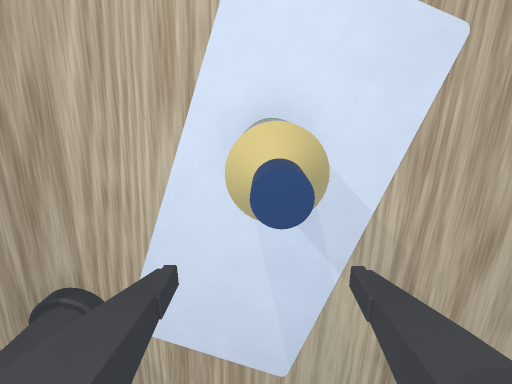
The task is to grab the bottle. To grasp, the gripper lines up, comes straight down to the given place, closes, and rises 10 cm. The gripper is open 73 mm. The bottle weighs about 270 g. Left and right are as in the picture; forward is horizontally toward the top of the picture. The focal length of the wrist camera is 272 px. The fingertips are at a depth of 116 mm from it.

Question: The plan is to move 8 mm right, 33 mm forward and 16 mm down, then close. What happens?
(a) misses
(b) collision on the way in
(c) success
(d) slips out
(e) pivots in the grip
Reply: c

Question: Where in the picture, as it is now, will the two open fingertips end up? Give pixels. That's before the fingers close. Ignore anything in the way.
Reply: [200, 191] and [363, 191]

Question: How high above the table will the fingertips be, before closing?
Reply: 149 mm
